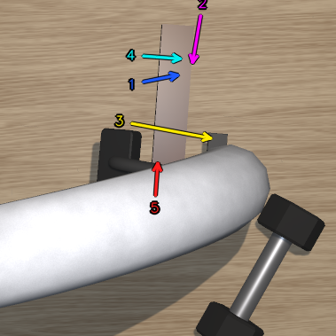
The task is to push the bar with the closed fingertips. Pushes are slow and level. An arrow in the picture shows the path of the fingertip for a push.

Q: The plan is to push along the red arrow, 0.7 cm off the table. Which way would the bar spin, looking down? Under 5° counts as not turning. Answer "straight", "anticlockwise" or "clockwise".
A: straight
